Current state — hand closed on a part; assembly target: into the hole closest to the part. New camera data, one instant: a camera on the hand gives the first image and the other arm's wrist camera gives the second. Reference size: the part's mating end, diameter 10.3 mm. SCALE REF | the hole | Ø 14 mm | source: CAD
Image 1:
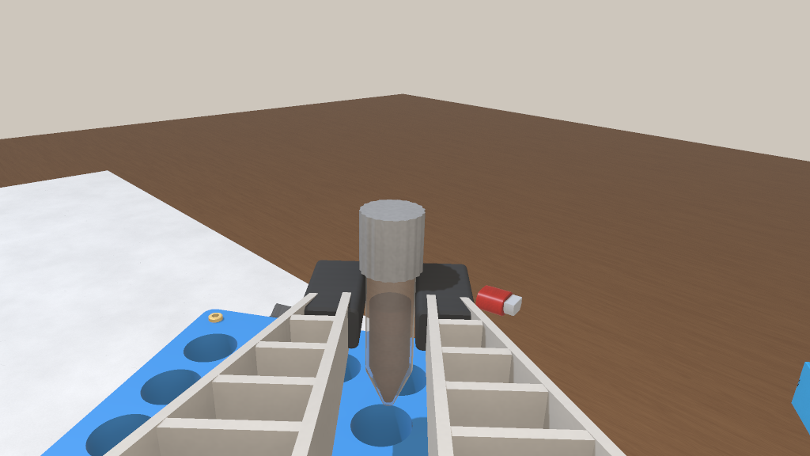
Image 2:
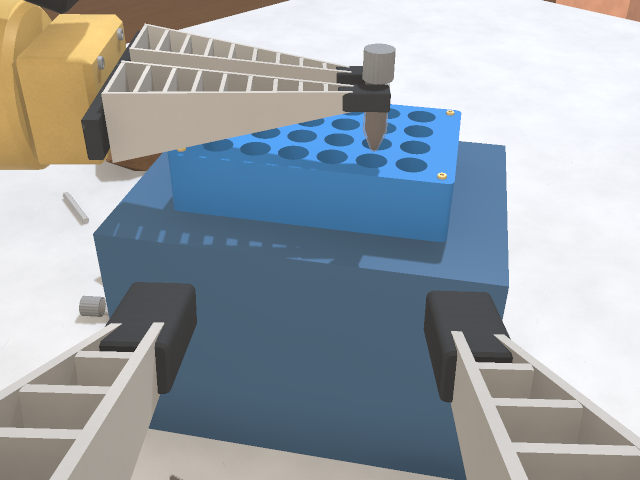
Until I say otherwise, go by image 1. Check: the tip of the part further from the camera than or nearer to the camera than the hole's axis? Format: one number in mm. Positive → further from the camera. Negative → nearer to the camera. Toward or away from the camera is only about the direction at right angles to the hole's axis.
1

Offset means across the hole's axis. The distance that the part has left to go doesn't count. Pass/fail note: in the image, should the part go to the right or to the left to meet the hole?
To the left

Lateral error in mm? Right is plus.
1 mm
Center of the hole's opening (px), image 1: (381, 424)
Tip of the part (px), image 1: (388, 402)
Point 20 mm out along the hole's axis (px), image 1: (382, 348)
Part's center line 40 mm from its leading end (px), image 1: (391, 235)
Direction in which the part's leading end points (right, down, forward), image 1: [-0.03, 0.93, 0.36]
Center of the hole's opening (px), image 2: (371, 160)
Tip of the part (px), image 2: (373, 150)
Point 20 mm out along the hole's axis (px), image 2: (373, 118)
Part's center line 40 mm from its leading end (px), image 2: (379, 61)
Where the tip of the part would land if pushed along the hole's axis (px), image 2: (373, 162)
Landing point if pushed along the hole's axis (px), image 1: (387, 422)
